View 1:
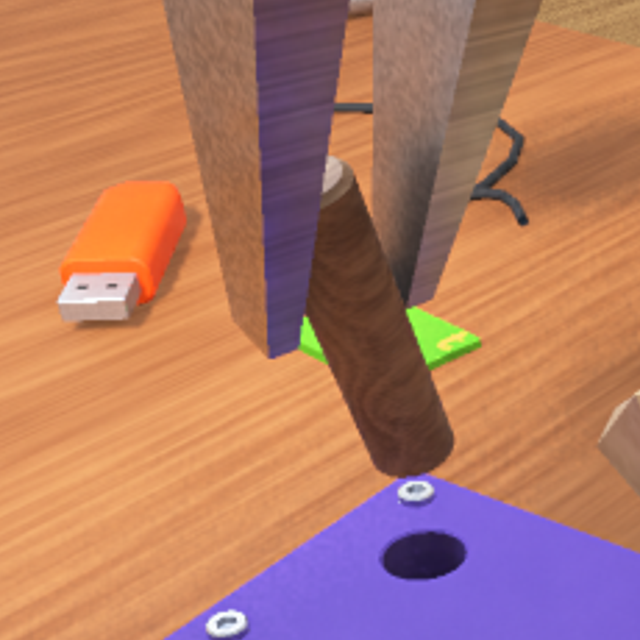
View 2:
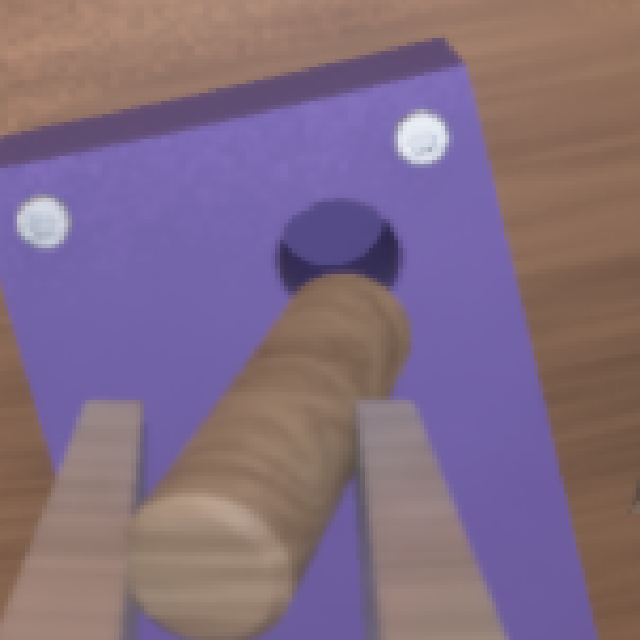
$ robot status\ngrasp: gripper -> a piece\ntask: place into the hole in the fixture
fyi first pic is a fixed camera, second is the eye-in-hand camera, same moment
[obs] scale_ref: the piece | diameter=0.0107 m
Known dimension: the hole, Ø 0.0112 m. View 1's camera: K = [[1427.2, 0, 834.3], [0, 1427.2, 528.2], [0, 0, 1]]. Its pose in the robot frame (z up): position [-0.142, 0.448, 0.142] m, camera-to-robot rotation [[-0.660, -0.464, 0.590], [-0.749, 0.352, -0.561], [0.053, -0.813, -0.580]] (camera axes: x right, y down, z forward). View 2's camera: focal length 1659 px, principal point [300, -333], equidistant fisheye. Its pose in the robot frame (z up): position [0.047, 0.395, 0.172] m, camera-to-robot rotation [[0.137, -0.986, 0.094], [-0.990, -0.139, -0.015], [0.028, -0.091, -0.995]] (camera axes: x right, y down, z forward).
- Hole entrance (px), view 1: [424, 553]
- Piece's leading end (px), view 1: [415, 452]
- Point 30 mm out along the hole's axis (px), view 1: [396, 358]
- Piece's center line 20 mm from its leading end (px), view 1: [366, 334]
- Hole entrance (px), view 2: [339, 260]
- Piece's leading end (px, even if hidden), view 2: [349, 330]
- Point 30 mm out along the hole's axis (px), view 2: [360, 366]
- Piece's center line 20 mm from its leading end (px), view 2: [290, 429]
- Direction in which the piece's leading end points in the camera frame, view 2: [0.23, 0.02, 0.97]
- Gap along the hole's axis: 16.9 mm
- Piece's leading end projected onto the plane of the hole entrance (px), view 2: [338, 274]
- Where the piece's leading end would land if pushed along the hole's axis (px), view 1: [429, 558]

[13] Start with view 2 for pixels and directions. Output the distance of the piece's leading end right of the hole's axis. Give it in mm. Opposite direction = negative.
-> -0.3

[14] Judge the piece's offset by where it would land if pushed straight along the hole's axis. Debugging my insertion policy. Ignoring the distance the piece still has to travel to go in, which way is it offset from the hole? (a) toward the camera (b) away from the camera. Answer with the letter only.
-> b

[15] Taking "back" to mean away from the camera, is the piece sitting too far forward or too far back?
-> too far back

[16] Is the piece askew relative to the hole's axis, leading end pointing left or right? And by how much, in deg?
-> Right, 15°

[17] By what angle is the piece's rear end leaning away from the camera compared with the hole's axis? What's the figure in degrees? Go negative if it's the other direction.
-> 1

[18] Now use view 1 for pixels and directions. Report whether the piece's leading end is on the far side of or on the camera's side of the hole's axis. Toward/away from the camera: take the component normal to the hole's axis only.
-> Camera's side
